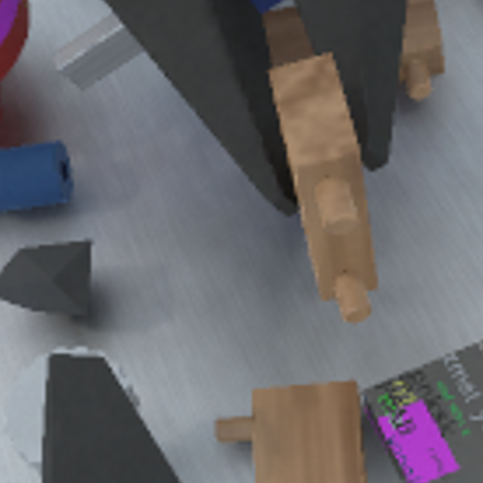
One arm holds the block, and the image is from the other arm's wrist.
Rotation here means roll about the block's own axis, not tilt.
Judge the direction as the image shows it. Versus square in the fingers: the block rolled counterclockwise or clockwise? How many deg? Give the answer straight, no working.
clockwise, 22°
